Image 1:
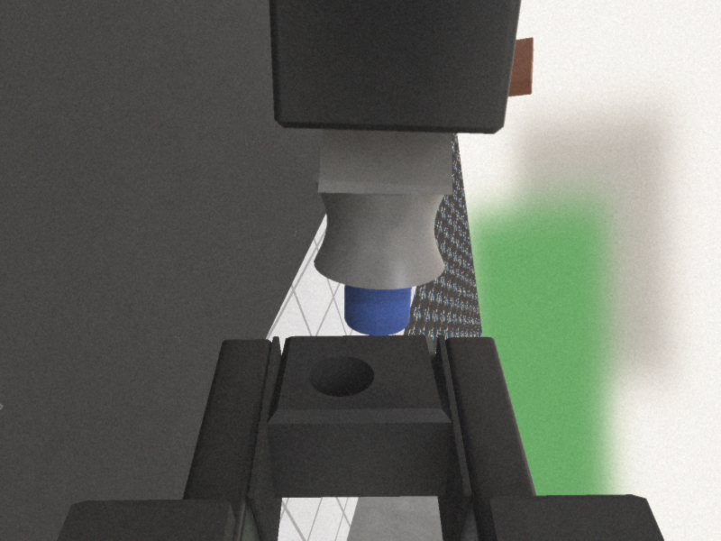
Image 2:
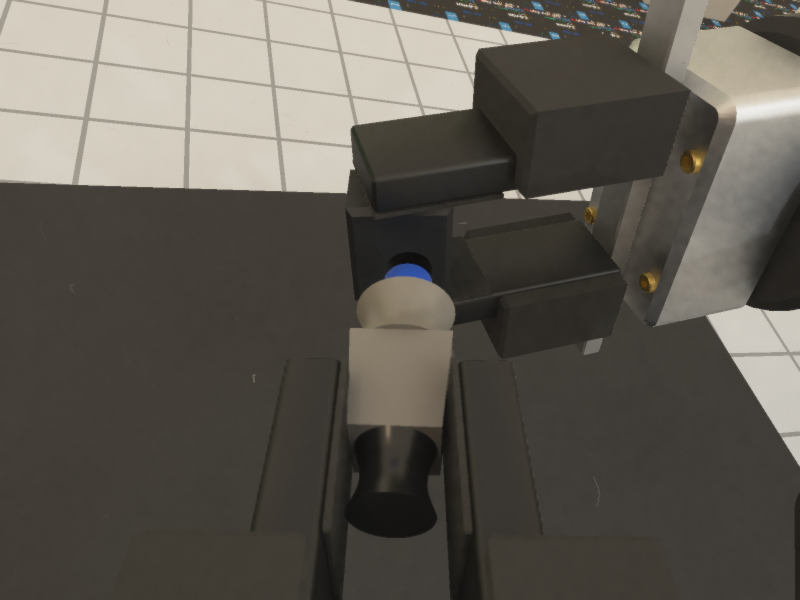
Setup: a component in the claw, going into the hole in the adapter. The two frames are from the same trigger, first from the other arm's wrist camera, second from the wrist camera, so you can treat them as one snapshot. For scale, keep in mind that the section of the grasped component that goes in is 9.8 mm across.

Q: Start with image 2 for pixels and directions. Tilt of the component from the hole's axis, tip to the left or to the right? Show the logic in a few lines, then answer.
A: Tip at (408, 281)
50 mm back along its center line: (390, 514)
If it were straight, that would be at (408, 519)
The difference has a component of 17.6 px to the left
At about 7.15 px/mm, that's 17.6 / 7.15 = 2.5 mm
Its back end leans asin(2.5 / 50) = 3° that way, so its tip points to the right
Answer: right
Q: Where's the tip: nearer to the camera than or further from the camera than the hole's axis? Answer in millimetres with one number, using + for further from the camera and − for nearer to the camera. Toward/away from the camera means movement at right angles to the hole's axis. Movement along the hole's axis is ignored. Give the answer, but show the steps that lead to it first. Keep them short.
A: Image 2: tip at (408, 281), hole at (408, 270)
Image 1: tip at (376, 320), hole at (341, 375)
Let g be the gap along the axis, d the offset away from image 2's camera, and s the offset to the right in image 2
s ≈ -0.1 mm
In image 2 it looks 2.3 mm out along the axis: 0.65 g + 0.76 d = 2.3
In image 1 it looks 5.5 mm across the axis (right is positive): -1.0 d - 0.05 s = 5.5
Solving: g = 10.0 mm, d = -5.5 mm
Answer: -5.5
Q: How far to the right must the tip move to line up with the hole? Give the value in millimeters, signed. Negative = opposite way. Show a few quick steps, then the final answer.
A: Tip at (408, 281), hole at (408, 270)
Gap along the axis ≈ 9.9 mm
Pushed straight in, it lands at (408, 250)
Its miss has a component of 0.7 px to the left
Scale that way ≈ 4.59 px/mm
Offset = 0.7 / 4.59 = 0.2 mm
Answer: 0.2
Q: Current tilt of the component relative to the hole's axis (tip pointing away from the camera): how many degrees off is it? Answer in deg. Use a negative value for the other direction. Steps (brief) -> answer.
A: If it were straight, the component would be seen about 42° from end-on
It's seen about 41° from end-on
Its back end leans 42 - 41 = 1° nearer to the camera, so its tip points further from the camera
Answer: 1
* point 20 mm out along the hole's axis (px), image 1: (338, 259)
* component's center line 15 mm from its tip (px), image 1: (380, 224)
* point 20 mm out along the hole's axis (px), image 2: (409, 336)
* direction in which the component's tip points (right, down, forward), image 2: [0.06, -0.66, 0.74]
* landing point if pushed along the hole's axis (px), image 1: (376, 374)
